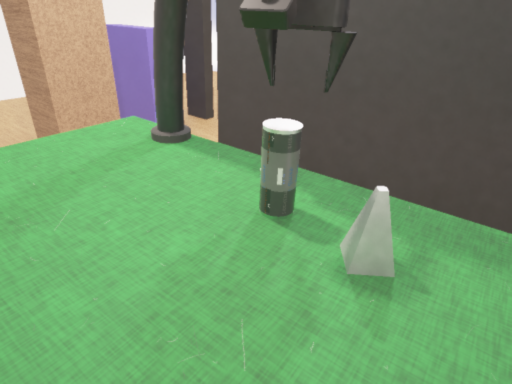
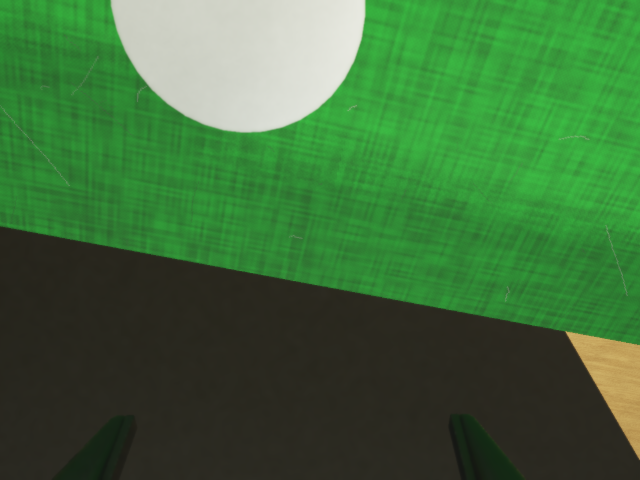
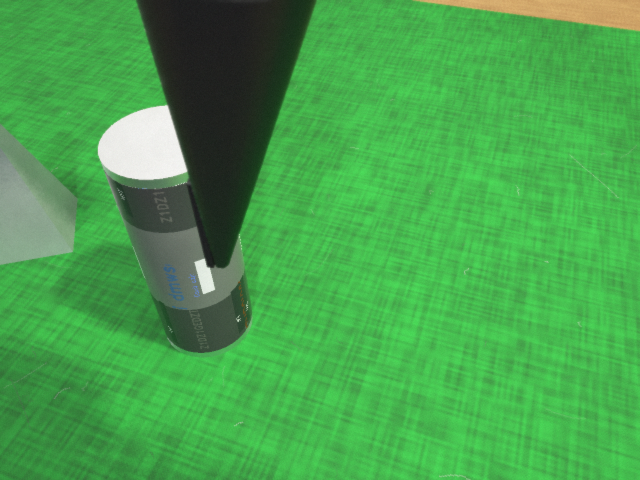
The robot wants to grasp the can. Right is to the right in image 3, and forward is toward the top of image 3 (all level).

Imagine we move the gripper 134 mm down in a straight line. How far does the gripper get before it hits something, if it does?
About 120 mm
